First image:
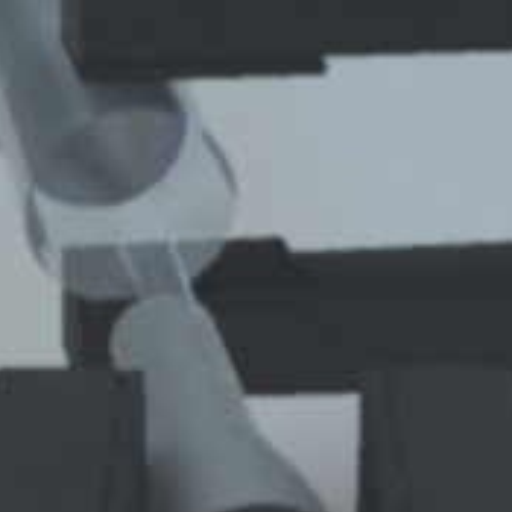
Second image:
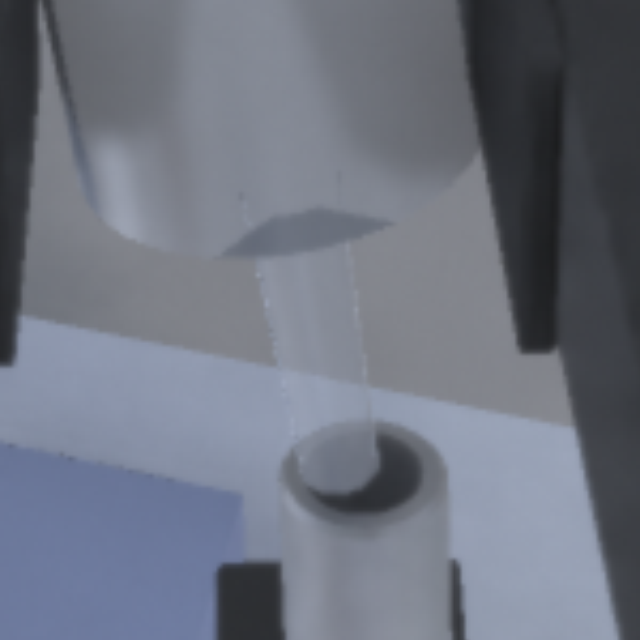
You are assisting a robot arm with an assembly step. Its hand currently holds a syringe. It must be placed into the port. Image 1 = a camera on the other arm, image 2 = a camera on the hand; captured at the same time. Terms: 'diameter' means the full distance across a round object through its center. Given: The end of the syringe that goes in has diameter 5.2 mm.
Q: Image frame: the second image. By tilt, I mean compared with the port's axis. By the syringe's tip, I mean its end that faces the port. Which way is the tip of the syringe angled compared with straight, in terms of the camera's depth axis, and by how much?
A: Toward the camera, 3°
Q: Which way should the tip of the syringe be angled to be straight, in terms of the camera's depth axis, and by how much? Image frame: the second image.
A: Away from the camera, 3°
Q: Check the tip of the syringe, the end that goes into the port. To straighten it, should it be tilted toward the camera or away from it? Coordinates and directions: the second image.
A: Away from it
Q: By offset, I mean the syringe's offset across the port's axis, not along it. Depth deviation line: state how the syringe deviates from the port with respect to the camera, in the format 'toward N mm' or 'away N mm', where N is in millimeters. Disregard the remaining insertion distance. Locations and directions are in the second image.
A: toward 1.4 mm
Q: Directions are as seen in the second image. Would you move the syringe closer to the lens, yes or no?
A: No
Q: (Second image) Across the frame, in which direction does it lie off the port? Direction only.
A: left
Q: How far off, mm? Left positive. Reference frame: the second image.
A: 1.2 mm
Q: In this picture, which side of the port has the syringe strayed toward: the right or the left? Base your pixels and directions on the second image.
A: It has strayed toward the left.
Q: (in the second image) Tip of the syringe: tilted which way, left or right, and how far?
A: 7° to the right
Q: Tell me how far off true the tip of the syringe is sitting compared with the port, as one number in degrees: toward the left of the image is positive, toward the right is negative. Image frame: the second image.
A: -7°
